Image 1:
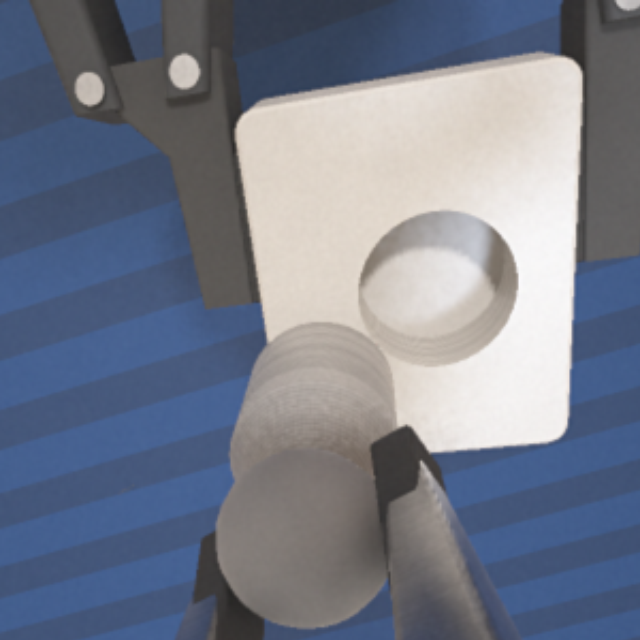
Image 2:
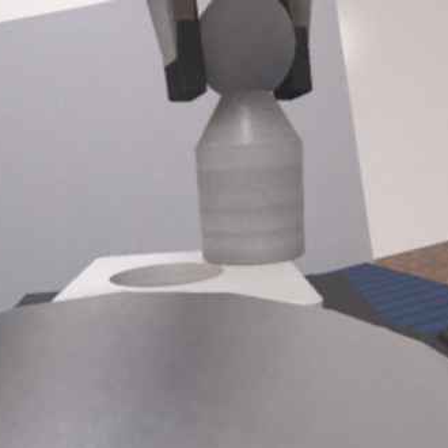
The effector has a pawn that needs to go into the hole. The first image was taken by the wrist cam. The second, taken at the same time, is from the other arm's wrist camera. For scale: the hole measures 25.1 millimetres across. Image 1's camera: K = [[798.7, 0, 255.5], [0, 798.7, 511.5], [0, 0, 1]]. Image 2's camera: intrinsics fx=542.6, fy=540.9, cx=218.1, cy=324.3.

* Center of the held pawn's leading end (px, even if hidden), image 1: (321, 390)
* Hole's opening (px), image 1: (436, 292)
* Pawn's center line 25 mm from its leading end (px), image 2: (248, 148)
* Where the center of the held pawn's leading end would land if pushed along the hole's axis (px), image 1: (321, 390)
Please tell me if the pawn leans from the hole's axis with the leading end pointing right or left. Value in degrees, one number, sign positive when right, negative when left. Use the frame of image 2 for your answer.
0
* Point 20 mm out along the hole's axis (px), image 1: (448, 334)
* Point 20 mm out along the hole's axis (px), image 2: (158, 179)
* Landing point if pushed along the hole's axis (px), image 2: (253, 256)
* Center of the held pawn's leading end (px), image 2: (253, 255)
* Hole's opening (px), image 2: (166, 273)
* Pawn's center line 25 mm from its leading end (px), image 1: (314, 458)
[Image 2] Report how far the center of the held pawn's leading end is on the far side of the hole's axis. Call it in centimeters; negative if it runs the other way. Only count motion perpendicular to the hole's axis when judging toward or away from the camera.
1.47
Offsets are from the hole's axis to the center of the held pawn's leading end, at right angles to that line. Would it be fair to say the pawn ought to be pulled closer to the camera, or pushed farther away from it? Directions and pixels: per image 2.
pulled
